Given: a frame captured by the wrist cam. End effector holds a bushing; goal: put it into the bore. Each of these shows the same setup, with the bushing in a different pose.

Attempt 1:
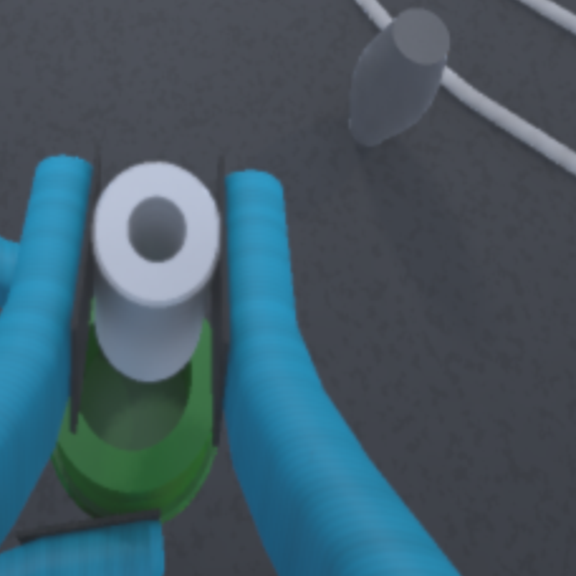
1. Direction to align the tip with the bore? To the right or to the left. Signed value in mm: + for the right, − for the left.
-2.2
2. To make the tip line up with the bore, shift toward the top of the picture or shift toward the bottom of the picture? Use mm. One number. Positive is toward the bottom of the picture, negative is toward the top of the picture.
0.2
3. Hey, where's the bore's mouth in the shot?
[132, 372]

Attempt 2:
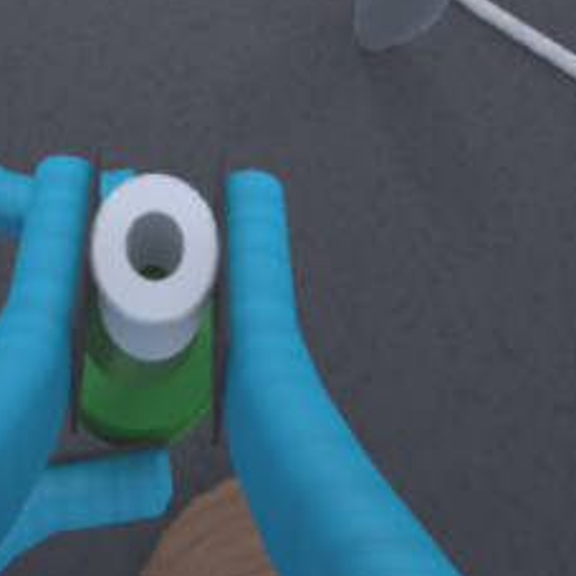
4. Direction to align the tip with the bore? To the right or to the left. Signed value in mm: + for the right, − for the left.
-1.8
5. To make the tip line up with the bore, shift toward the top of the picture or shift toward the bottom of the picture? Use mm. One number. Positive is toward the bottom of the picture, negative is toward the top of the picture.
-0.3
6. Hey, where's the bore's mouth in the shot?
[139, 310]

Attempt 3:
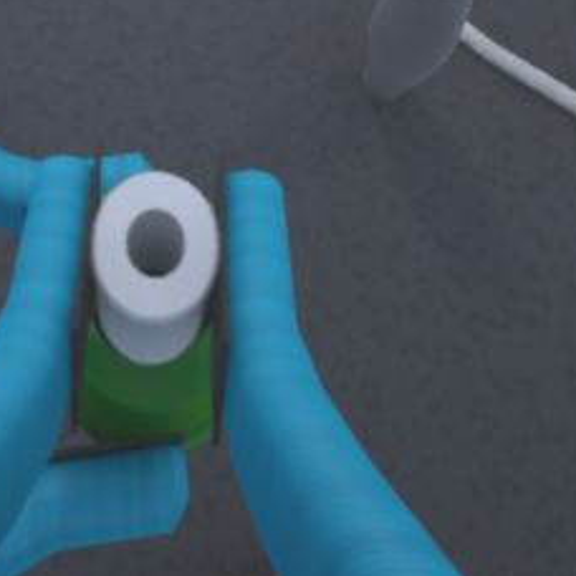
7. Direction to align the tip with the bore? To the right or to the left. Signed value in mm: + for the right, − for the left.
0.1
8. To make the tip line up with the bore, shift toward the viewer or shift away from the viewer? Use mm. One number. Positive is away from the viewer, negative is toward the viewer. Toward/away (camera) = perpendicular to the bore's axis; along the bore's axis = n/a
2.1
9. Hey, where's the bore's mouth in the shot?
[151, 283]

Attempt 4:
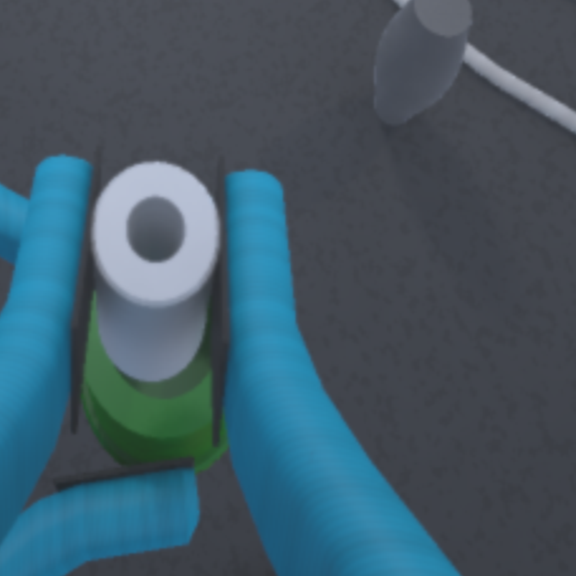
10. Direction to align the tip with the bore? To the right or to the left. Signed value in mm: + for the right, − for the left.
1.5
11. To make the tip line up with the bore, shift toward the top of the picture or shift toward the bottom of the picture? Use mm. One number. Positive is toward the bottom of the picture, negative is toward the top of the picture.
-5.4
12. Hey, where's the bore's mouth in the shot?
[163, 324]

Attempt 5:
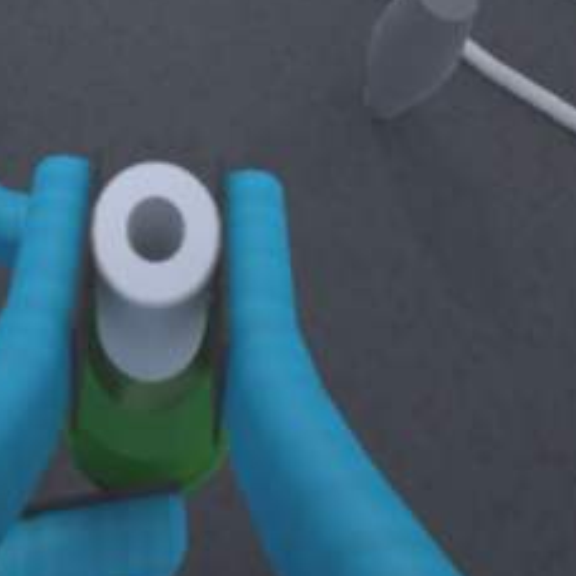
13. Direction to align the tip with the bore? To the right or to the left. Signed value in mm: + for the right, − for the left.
0.0
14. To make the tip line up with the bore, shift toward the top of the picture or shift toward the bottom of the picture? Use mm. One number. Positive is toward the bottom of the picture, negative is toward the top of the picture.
0.0
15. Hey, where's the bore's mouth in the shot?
[150, 327]

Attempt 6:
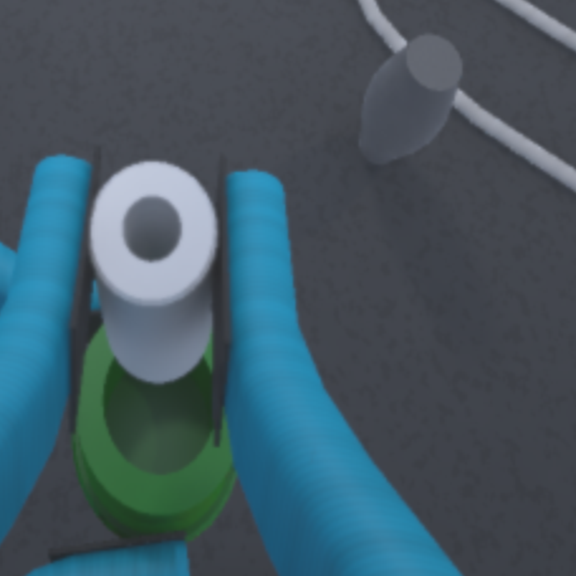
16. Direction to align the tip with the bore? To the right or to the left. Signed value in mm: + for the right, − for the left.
1.1
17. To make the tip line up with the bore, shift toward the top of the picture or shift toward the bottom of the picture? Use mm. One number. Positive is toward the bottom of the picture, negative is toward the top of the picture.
1.3
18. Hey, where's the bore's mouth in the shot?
[159, 397]

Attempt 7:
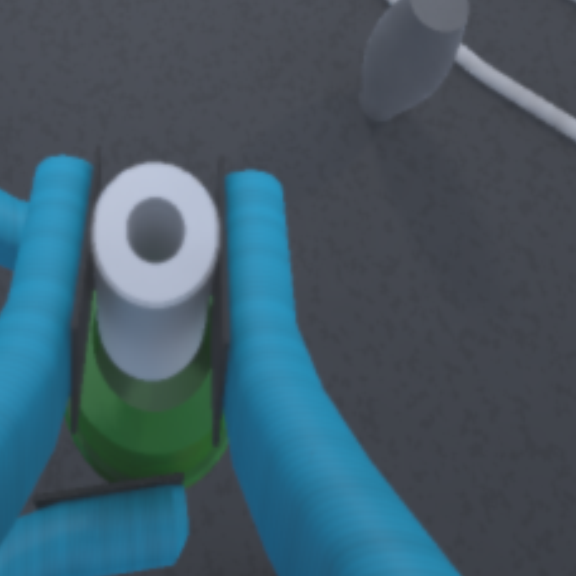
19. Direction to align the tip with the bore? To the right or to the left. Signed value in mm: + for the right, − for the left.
0.7
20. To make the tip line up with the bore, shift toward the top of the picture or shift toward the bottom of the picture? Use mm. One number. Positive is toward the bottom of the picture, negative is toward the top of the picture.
-1.9
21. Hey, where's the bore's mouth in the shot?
[154, 331]

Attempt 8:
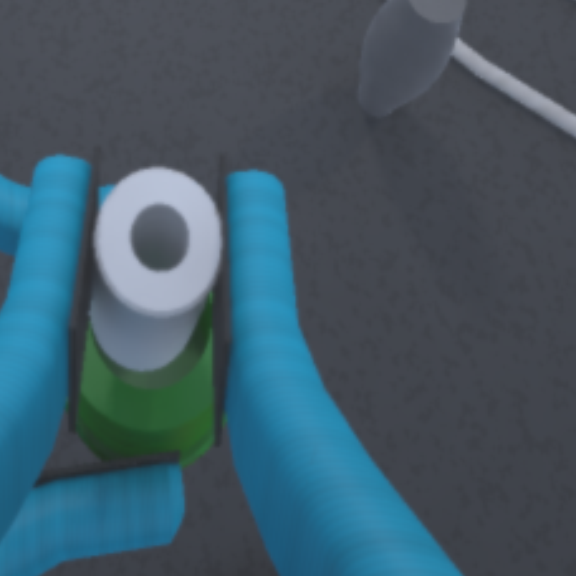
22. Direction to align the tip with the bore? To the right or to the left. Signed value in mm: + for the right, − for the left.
1.4
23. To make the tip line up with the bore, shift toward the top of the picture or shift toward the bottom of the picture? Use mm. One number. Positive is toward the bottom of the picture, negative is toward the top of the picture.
-3.0
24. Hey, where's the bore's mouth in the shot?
[150, 311]
